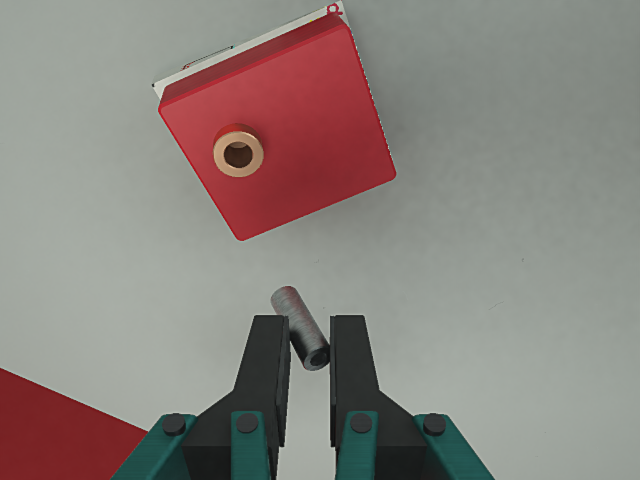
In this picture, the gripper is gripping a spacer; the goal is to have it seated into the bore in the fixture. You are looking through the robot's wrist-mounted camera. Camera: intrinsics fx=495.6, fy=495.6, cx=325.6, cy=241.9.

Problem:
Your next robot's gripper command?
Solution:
Swing the spacer's rear end 15° left, pivoting on its tip. Move the spacer 1.0 cm left and 2.3 cm toward the camera. Then push it straight in.

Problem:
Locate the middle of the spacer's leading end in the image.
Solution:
(284, 297)

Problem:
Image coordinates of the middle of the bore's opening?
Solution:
(238, 155)

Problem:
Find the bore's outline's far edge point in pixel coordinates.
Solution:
(239, 168)

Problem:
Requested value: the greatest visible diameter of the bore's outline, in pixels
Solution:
29 px

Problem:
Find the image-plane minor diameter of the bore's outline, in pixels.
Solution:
26 px

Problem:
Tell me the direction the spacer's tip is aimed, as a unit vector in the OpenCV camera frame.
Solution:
[-0.40, -0.53, 0.74]

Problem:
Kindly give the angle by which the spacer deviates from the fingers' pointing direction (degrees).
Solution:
24°

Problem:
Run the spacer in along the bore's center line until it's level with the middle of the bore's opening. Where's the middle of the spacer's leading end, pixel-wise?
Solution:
(271, 209)
